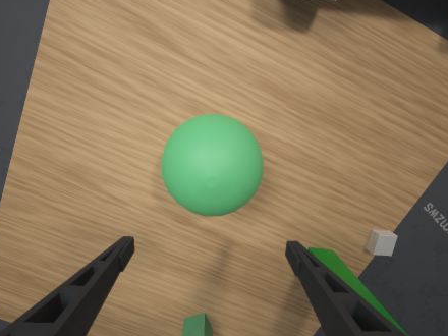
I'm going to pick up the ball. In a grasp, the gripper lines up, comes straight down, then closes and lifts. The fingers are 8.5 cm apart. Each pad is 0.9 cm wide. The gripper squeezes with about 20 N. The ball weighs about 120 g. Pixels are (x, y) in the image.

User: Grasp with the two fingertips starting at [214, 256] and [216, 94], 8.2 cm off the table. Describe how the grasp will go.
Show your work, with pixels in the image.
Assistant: Way in: clear.
Between the pads: nothing. They close 0.9 cm short of it.
Answer: The fingers miss it, and close on air.
